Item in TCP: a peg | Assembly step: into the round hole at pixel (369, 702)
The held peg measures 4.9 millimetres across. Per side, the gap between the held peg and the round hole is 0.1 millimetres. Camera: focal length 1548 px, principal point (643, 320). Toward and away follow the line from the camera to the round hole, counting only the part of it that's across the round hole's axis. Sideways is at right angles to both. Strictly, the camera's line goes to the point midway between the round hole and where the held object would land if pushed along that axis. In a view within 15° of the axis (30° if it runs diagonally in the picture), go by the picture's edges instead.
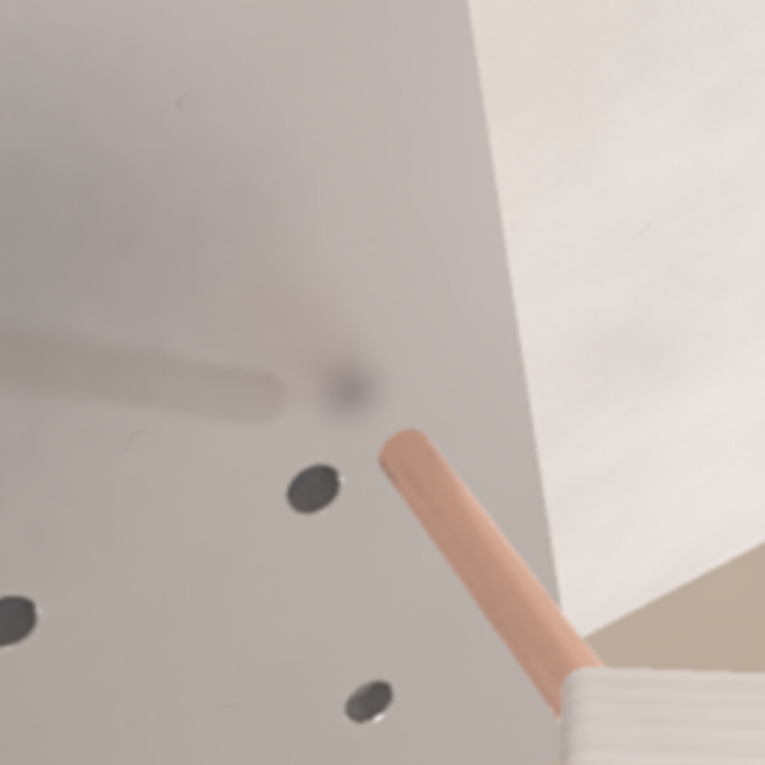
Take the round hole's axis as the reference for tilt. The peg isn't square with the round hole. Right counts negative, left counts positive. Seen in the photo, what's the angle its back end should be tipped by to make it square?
-3°
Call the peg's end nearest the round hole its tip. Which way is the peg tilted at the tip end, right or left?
Right
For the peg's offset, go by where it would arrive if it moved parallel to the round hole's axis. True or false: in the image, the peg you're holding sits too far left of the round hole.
False
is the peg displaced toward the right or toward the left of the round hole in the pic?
toward the right
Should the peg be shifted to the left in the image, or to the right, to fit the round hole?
It should be shifted to the left.
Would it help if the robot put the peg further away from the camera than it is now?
Yes
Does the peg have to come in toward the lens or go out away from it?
out
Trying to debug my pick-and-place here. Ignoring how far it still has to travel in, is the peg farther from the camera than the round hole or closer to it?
Closer
